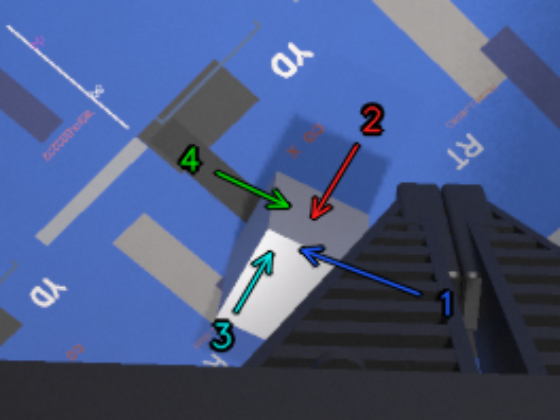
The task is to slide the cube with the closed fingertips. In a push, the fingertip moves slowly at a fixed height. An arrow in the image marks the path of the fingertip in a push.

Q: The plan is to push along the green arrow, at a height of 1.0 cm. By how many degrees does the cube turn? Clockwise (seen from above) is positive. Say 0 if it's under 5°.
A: 40
